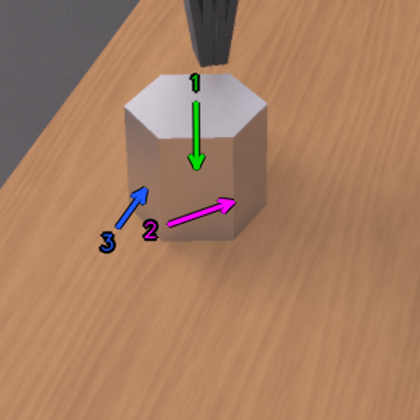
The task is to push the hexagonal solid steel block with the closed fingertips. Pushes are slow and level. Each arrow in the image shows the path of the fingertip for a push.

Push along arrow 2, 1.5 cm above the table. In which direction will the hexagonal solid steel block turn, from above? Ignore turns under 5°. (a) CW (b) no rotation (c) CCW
c
